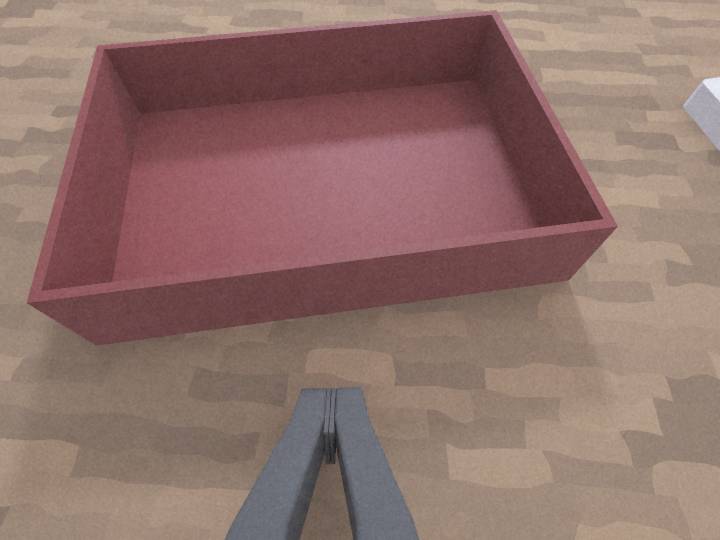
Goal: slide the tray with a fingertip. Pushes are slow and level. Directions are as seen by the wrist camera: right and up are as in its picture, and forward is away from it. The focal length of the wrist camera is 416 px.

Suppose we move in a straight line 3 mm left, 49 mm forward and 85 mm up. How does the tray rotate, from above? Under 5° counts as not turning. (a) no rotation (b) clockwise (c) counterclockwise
a

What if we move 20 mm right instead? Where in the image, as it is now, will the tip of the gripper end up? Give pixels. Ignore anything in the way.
[386, 402]

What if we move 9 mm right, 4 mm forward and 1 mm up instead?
[356, 396]

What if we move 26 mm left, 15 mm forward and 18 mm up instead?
[272, 347]

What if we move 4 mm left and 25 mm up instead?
[321, 335]
